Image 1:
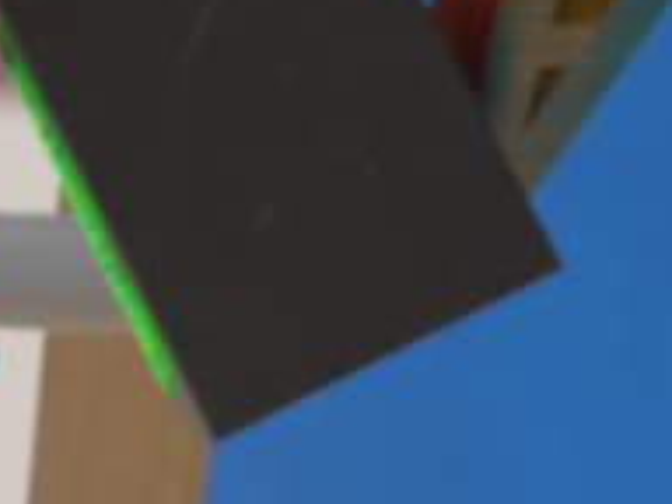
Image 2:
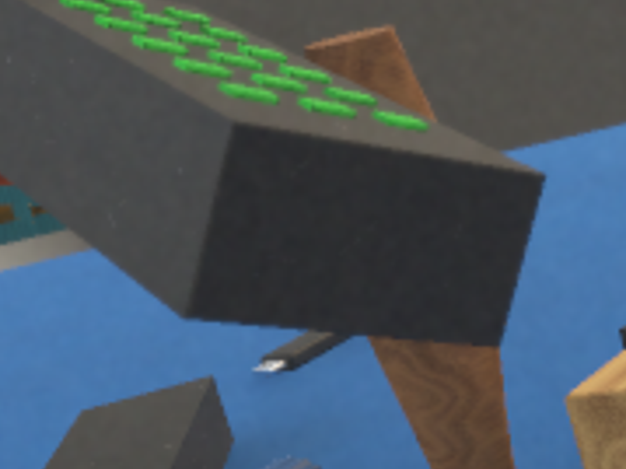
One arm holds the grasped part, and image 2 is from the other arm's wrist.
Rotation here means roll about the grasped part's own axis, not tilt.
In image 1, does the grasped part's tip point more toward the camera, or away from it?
away
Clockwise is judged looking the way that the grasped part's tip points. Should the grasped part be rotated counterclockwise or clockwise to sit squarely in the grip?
clockwise
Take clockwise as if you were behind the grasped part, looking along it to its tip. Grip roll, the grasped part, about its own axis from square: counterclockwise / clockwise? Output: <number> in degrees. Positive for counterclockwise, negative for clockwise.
27
